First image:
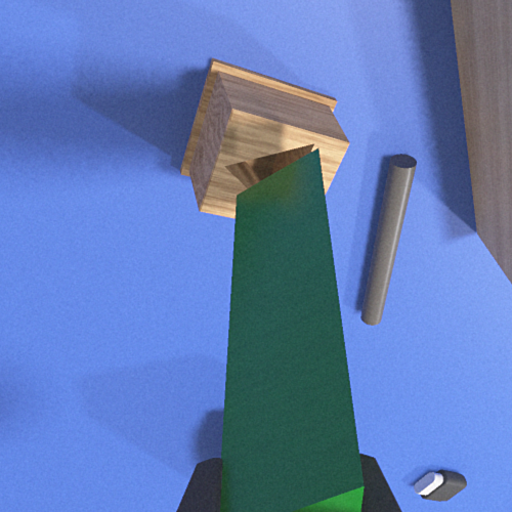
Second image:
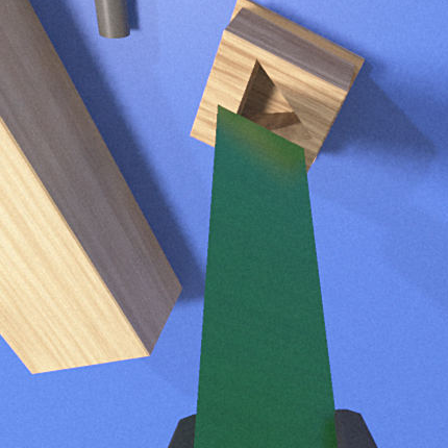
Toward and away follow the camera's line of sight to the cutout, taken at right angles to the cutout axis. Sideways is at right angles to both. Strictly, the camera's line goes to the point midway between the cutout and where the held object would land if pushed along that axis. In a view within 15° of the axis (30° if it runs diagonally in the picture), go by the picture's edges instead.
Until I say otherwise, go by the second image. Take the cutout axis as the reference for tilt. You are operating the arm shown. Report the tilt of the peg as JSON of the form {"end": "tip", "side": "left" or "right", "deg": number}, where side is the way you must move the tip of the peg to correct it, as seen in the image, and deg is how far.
{"end": "tip", "side": "right", "deg": 12.7}

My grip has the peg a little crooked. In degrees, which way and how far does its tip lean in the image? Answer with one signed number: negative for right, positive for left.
12.7°

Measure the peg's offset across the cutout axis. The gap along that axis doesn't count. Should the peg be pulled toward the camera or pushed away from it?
pulled

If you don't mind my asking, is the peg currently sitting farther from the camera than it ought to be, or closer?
farther

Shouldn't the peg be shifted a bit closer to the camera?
Yes

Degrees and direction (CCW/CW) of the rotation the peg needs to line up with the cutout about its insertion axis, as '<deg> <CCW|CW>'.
22.7 CW

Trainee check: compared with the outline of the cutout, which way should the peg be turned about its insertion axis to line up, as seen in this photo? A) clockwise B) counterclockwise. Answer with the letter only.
A
